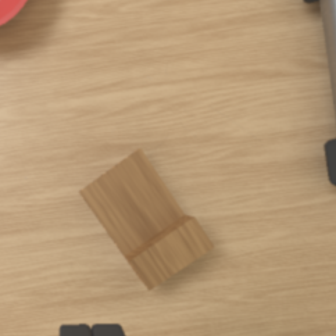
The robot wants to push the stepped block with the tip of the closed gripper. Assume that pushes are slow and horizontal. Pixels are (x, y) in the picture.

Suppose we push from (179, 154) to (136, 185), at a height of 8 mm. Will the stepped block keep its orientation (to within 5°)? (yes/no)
no
